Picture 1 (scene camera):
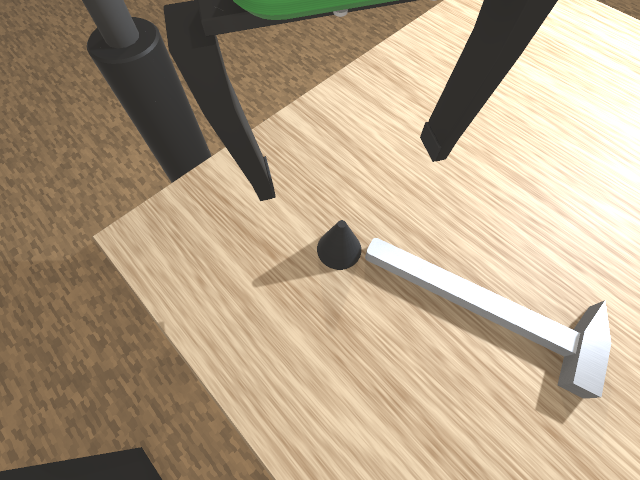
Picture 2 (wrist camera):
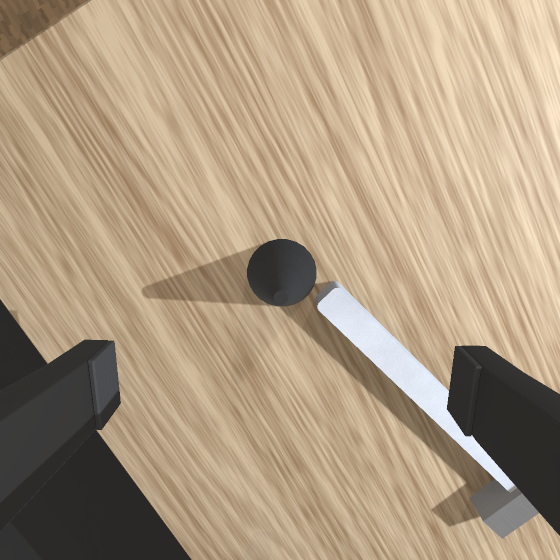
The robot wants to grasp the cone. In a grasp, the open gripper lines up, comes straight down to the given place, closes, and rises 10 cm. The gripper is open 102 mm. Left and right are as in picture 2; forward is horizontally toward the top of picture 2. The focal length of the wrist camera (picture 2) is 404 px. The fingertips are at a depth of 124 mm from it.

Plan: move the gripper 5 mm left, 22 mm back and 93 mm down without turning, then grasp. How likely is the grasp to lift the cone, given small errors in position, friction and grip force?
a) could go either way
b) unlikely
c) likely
b
